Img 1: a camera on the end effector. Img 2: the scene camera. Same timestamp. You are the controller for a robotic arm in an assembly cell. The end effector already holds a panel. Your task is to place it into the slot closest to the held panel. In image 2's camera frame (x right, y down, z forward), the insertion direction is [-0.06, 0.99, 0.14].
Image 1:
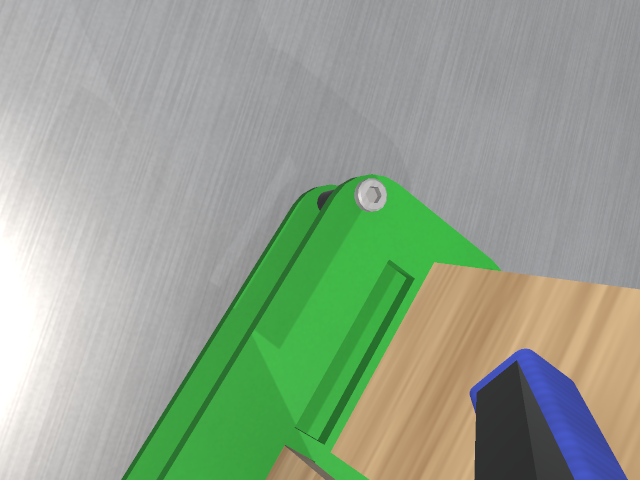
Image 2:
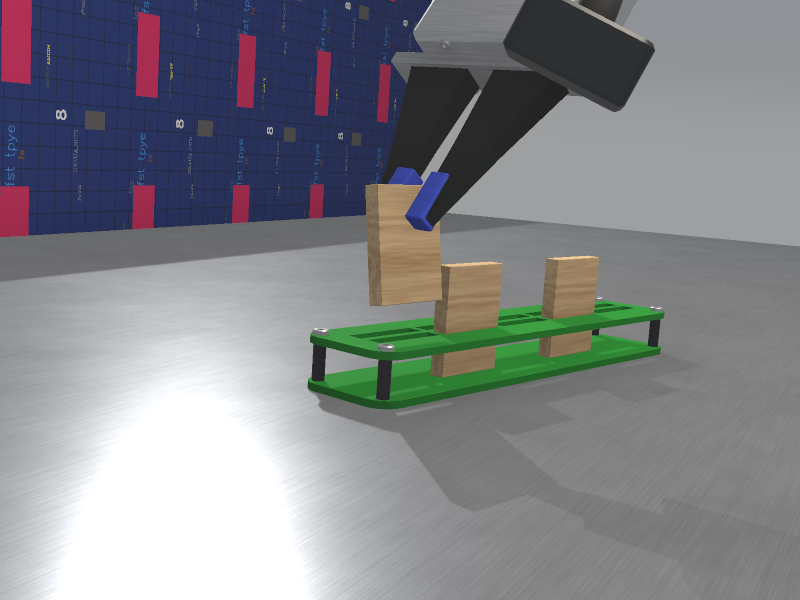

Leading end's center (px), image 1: (396, 362)
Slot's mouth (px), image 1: (357, 349)
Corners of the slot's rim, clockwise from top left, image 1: (389, 259), (414, 278), (324, 444), (294, 427)
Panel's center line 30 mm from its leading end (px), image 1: (557, 422)
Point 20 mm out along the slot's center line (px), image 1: (420, 369)
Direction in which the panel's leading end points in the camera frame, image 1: [-0.51, -0.06, 0.86]
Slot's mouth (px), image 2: (404, 337)
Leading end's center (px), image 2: (406, 302)
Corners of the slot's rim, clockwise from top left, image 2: (367, 340), (427, 332), (440, 334), (380, 343)
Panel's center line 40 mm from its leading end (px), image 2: (403, 197)
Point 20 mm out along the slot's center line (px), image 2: (408, 285)
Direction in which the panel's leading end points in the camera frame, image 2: [0.03, 1.00, 0.05]
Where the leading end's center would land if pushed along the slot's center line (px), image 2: (404, 337)
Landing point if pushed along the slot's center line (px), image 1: (358, 349)
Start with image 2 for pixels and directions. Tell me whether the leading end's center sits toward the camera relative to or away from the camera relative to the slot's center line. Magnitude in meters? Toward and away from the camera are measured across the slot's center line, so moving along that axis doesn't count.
Away, 0.0001 m
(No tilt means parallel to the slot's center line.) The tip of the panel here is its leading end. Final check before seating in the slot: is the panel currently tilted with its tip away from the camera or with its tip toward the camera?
It is tilted with its tip 5° toward the camera.
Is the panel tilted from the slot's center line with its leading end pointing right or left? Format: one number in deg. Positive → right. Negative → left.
6
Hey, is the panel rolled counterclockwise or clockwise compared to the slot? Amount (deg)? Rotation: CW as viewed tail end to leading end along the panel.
0°
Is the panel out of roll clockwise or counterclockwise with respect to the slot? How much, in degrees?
0°
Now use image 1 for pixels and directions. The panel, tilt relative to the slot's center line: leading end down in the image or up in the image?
Up
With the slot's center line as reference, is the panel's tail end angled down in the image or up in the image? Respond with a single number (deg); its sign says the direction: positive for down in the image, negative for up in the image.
2
